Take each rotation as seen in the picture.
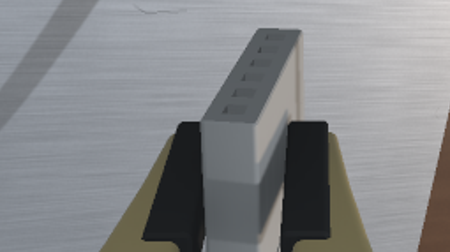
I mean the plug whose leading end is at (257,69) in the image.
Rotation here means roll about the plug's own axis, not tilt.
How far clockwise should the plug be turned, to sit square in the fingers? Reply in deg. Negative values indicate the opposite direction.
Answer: -9
